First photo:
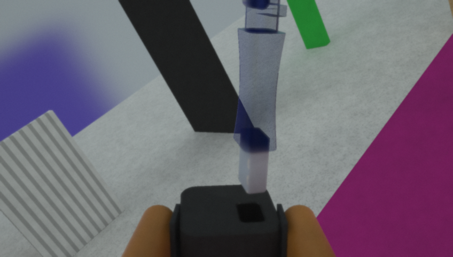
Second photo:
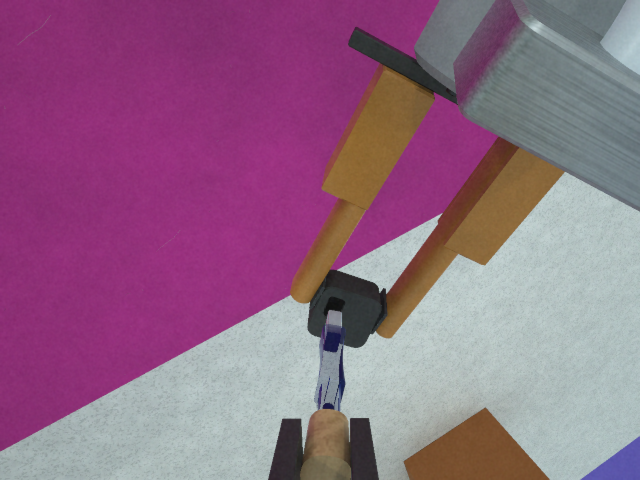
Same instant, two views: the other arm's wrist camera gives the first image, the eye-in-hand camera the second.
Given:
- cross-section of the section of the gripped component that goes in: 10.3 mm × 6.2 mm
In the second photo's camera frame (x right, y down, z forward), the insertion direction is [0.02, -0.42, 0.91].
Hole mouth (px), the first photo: (250, 211)
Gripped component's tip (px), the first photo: (251, 185)
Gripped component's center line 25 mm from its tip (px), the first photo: (256, 109)
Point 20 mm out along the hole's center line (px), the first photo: (252, 154)
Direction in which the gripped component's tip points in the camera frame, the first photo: [-0.03, 0.94, 0.34]
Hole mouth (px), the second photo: (333, 308)
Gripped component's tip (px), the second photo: (333, 319)
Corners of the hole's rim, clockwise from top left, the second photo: (330, 296), (345, 301), (336, 320), (322, 315)
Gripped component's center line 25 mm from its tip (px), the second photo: (331, 353)
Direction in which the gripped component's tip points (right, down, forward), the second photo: [0.03, -0.41, 0.91]
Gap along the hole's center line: 9 mm
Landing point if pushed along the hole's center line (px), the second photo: (333, 308)
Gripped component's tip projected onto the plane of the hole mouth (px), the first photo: (250, 211)

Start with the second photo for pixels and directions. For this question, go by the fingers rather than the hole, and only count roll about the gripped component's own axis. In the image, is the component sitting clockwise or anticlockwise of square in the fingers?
clockwise

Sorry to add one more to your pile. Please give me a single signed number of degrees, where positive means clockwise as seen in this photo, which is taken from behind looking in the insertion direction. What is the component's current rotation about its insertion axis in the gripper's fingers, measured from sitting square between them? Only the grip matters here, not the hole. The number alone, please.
12

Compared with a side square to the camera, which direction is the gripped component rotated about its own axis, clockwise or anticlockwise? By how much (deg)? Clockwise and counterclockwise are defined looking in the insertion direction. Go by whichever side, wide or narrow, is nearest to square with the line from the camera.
Clockwise, 8°

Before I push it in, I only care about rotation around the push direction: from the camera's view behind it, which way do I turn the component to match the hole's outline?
Clockwise

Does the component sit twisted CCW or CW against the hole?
It sits twisted 9° CCW.

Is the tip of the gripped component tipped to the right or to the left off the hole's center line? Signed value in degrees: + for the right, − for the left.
1

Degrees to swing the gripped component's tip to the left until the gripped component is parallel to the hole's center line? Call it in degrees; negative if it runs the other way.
1

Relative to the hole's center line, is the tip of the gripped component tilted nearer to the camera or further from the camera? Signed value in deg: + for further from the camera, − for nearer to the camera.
1
